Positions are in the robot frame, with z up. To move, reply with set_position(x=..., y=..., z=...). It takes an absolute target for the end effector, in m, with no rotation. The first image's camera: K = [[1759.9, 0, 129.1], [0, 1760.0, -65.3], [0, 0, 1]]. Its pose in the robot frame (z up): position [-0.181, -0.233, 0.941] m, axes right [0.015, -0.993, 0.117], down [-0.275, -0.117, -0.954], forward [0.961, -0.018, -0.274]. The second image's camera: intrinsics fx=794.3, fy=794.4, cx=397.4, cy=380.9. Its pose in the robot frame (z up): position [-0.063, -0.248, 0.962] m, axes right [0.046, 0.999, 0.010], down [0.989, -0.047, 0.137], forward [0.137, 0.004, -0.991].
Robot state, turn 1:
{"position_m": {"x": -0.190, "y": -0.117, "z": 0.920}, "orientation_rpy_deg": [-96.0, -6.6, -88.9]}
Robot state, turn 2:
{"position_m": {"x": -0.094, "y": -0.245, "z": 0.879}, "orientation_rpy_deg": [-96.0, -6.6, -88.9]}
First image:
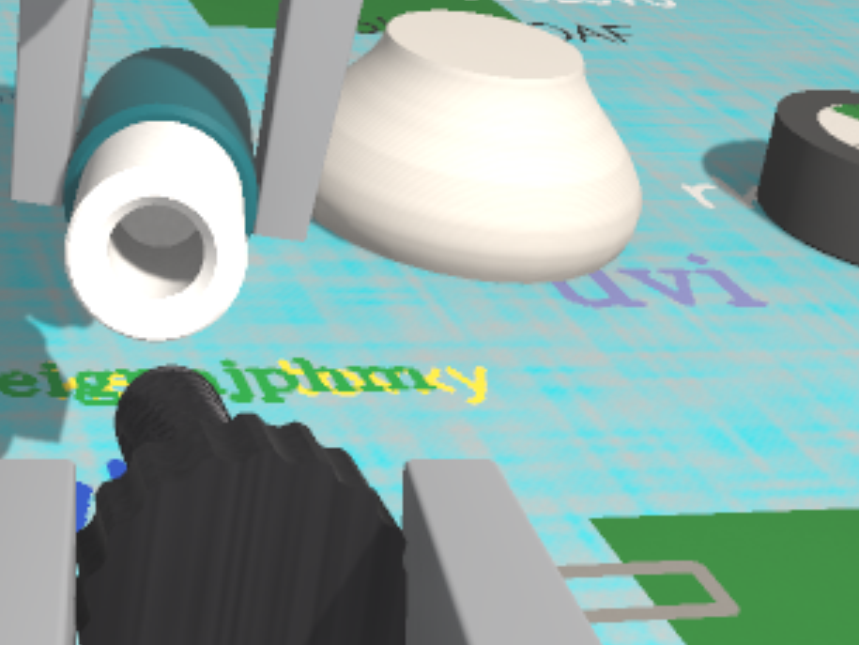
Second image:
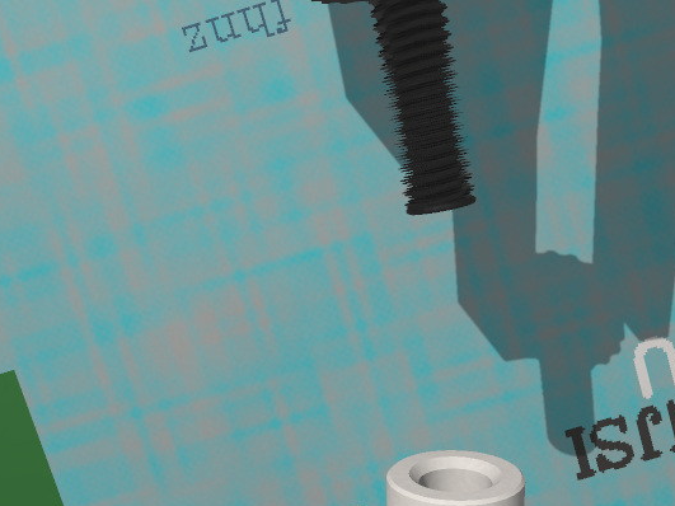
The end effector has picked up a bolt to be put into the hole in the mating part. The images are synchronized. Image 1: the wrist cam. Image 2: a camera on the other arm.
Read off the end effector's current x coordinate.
-0.094

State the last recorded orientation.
[-96.0, -6.6, -88.9]

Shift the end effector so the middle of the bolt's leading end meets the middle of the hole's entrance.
set_position(x=-0.064, y=-0.244, z=0.877)
